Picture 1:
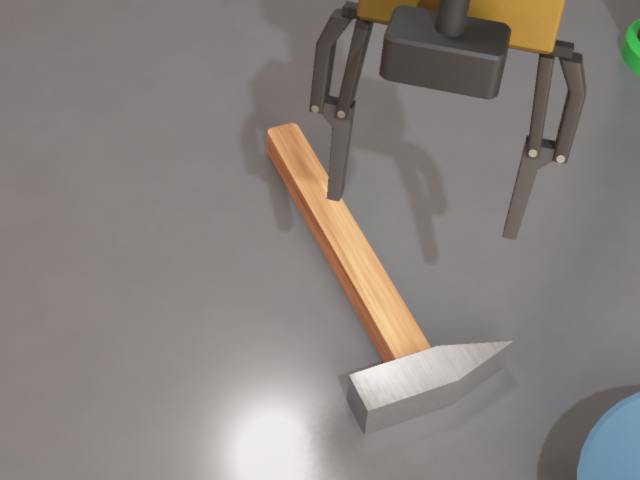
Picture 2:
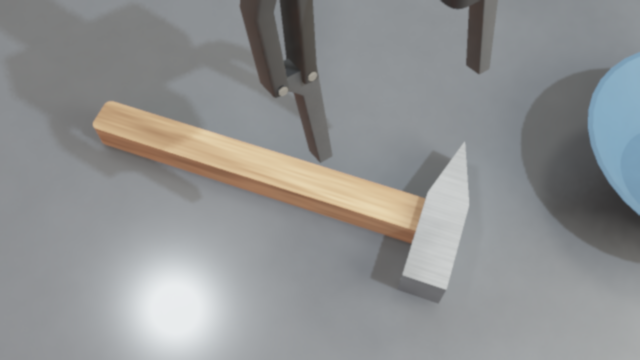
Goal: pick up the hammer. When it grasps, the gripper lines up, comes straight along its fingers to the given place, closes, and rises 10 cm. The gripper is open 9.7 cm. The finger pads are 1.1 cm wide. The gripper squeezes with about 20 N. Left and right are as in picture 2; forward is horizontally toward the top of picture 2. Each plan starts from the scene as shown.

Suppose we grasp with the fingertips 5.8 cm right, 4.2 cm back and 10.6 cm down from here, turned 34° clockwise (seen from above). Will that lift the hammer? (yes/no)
yes

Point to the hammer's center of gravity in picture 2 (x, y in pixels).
(413, 222)

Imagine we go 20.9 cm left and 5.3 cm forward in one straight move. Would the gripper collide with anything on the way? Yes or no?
No
